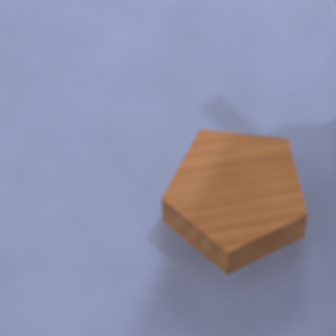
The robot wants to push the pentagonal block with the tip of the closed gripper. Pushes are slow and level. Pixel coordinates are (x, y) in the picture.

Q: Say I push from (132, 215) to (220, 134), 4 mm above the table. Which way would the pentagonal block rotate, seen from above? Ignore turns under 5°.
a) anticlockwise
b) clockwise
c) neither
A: b
